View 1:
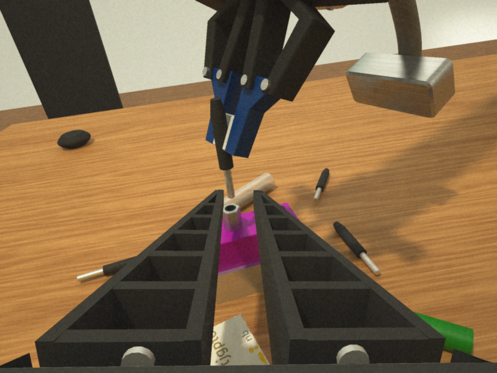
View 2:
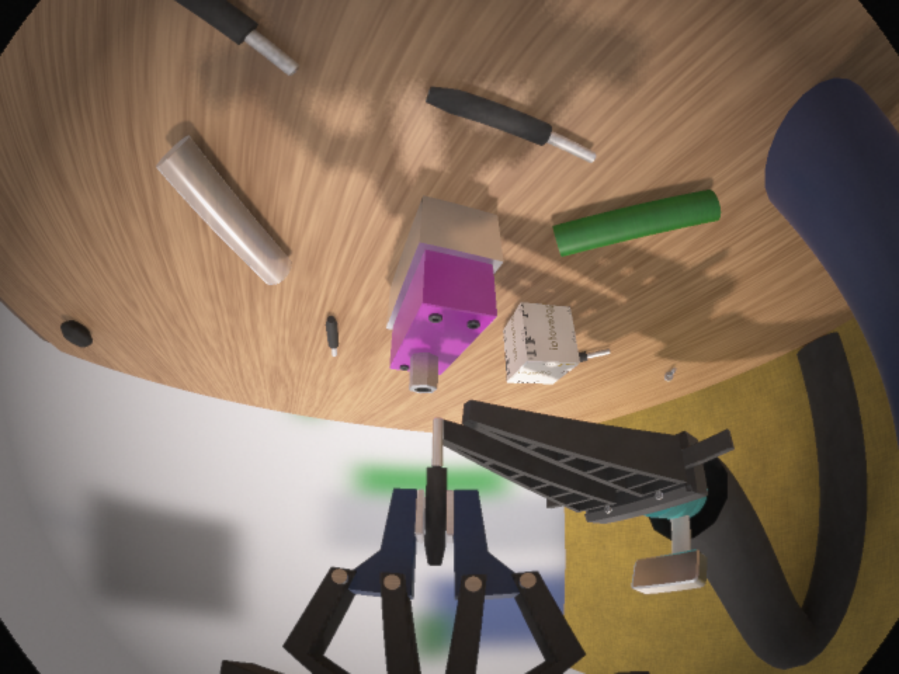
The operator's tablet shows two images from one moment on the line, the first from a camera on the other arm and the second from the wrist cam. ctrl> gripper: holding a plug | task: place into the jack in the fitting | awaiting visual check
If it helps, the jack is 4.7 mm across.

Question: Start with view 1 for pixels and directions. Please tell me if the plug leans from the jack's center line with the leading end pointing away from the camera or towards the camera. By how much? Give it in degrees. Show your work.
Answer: If it were straight, the plug would be seen about 58° from end-on
It's seen about 60° from end-on
Its tail end leans 60 - 58 = 2° away from the camera, so its leading end points towards the camera
So: towards, 2°
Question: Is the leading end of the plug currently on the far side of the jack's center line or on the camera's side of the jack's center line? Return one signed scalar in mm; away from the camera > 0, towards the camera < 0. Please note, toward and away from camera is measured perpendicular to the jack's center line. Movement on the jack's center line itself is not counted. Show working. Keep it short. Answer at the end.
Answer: View 1: leading end at (231, 197), jack at (230, 208)
View 2: leading end at (438, 418), jack at (423, 389)
Let g be the gap along the axis, d the offset away from view 1's camera, and s the offset to the right in view 1
s ≈ 1.6 mm
In view 1 it looks 5.6 mm out along the axis: 0.83 g + 0.55 d = 5.6
In view 2 it looks 5.8 mm across the axis (right is positive): -0.93 d + 0.37 s = 5.8
Solving: g = 10.5 mm, d = -5.6 mm
So: -5.6
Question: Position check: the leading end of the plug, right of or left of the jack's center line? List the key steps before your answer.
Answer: Leading end at (231, 197), jack at (230, 208)
Gap along the axis ≈ 10.4 mm
Pushed straight in, it lands at (234, 213)
Its miss has a component of 2.9 px right
Scale that way ≈ 1.79 px/mm
Offset = 2.9 / 1.79 = 1.6 mm
So: right
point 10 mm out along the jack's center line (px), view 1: (227, 193)
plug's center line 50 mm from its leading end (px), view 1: (216, 104)
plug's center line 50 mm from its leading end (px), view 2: (434, 557)
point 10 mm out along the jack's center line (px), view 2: (422, 416)
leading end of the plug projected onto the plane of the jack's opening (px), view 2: (438, 390)
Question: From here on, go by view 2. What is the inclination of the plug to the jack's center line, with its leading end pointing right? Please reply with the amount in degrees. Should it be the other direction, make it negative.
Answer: 1
